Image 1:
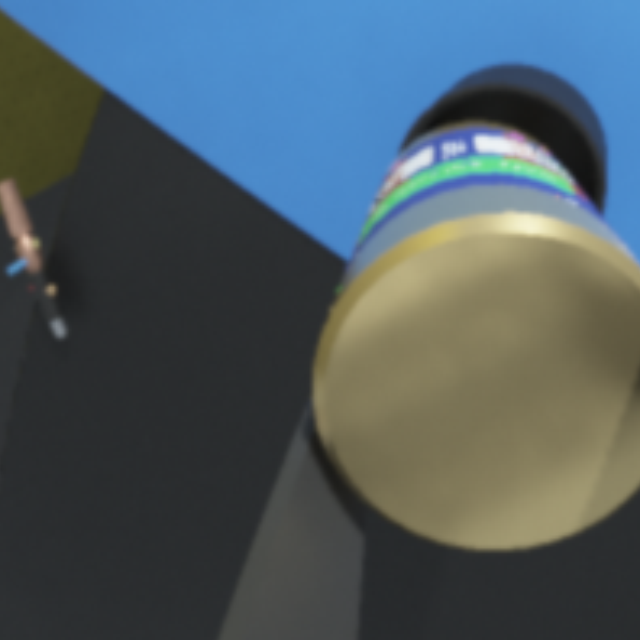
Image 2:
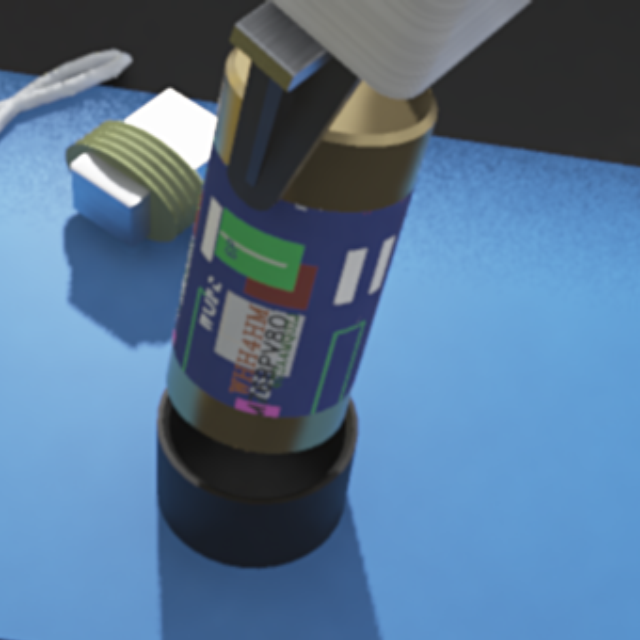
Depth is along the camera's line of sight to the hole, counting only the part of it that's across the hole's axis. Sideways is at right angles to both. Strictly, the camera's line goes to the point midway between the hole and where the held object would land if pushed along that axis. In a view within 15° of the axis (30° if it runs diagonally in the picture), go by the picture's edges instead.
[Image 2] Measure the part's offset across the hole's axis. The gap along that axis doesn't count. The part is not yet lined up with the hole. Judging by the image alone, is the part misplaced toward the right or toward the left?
Toward the left
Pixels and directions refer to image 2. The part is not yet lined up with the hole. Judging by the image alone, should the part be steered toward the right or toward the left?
Toward the right
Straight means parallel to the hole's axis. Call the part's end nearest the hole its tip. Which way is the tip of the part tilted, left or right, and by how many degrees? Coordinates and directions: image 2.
Left, 7 degrees
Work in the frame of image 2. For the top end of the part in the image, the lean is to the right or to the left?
right
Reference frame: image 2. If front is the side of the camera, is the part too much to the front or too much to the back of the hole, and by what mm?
Too much to the front, 4.8 mm.
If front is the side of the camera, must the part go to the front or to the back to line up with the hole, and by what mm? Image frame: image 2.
To the back, 4.8 mm.
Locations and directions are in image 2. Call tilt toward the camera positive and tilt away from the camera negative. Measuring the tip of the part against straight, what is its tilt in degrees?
+12°
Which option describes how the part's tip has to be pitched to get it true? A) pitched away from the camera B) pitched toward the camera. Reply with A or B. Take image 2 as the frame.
A
